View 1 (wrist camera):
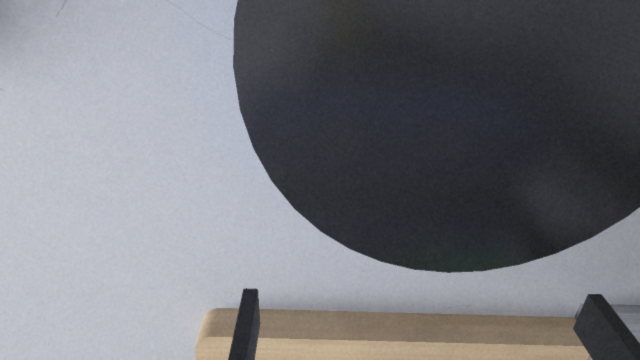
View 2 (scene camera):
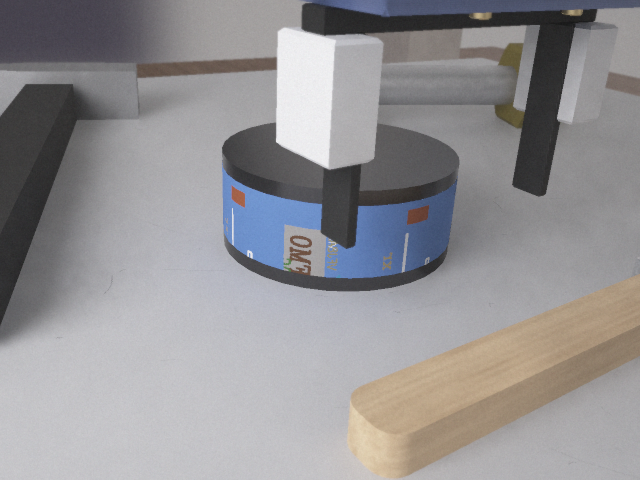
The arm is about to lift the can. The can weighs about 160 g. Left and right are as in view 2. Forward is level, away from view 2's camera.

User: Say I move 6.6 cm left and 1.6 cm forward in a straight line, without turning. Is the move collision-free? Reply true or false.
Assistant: false
